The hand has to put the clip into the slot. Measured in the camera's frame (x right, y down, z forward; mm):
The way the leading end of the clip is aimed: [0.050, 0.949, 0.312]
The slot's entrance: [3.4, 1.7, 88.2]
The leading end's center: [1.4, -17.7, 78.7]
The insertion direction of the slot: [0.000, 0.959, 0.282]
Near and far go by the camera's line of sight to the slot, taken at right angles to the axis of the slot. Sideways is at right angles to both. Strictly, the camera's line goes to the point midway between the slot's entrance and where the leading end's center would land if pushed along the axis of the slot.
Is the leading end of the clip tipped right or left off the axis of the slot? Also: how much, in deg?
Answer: 2.8° right
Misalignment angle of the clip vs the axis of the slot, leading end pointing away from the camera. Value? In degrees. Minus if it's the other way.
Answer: +1.9
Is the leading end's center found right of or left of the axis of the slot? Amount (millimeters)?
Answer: 2 mm left
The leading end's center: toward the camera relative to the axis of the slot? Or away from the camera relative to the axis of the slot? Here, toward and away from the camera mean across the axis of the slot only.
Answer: toward
